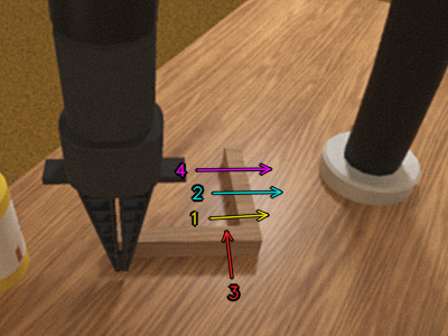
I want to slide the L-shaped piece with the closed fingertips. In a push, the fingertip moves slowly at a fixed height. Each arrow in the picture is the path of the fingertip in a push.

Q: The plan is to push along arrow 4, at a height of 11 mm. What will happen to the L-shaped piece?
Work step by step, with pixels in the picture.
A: The push goes from (196, 170) to (269, 169).
In the picture, it goes mostly right.
The center of mass is at (211, 216).
The push's line passes above the center of mass.
Pushing right, above the center of mass, turns it clockwise.
Answer: It slides, and turns clockwise by about 30° (seen from above).
